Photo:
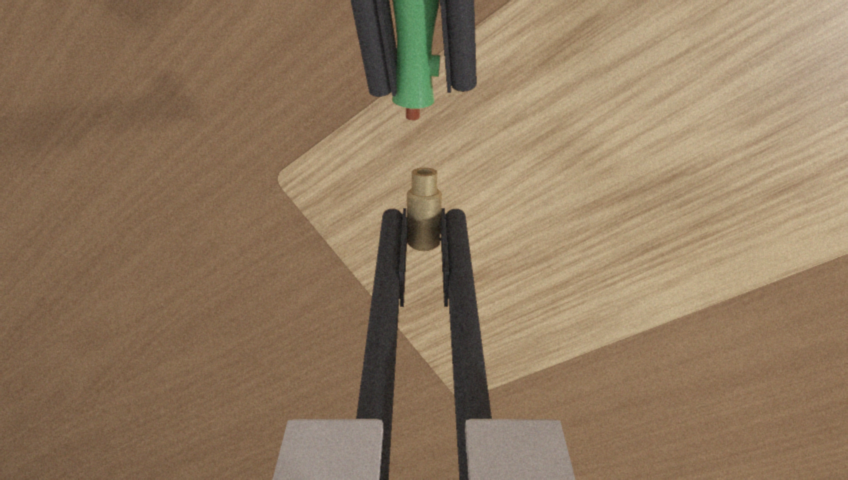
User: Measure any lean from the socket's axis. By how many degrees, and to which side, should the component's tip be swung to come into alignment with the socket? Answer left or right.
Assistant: 2 degrees, right
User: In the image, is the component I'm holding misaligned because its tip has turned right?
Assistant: No
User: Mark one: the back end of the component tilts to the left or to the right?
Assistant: right
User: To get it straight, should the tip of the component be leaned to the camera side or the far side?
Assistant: Lean it 9° to the camera side.
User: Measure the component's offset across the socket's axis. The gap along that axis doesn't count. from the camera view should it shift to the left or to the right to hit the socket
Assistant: to the right
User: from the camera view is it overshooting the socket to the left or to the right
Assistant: to the left
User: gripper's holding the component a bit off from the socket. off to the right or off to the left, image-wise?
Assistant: to the left
